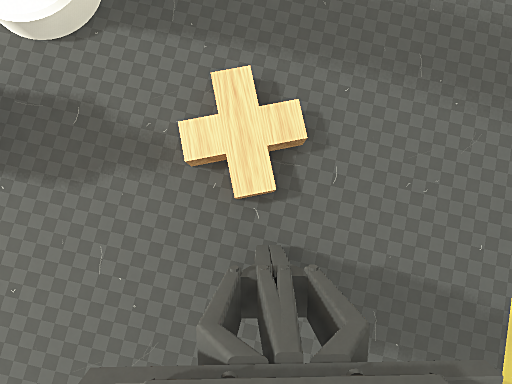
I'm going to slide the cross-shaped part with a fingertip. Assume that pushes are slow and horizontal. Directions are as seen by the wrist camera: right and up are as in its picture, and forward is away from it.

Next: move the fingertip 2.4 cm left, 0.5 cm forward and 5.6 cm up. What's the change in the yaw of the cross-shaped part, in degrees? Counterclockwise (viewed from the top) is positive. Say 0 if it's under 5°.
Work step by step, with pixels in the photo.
The push goes from (268, 261) to (234, 179).
In the photo, it goes mostly up.
The center of mass is at (243, 133).
The push's line passes left of the center of mass.
Pushing up, left of the center of mass, turns it clockwise.
Answer: -13
